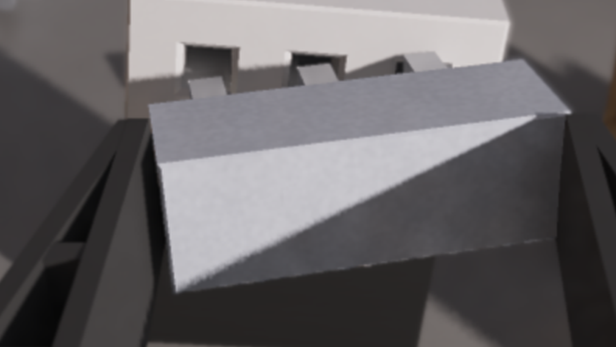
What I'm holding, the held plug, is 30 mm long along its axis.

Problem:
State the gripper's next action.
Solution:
Tilt the held plug's back end 8.8° left and 7.6° farther from the camera, pivoting on its leading end. Turn it 8.3° clockwise, as seen from its back end. Shift the held plug 1.3 mm farther from the camera. Then slide it straight in.

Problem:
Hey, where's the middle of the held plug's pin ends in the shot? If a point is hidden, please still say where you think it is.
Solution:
[314, 80]

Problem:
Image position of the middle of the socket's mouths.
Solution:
[313, 79]

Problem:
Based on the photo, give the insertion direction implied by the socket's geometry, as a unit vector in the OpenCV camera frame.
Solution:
[-0.05, -0.53, 0.85]

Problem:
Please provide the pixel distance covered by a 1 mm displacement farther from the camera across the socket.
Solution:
7.6

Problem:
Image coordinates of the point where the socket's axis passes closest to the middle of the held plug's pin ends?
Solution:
[314, 90]

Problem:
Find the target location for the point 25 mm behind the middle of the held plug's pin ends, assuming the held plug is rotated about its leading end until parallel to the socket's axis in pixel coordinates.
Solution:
[322, 215]

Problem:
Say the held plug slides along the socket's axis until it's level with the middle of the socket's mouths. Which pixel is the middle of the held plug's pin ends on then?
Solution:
[313, 69]
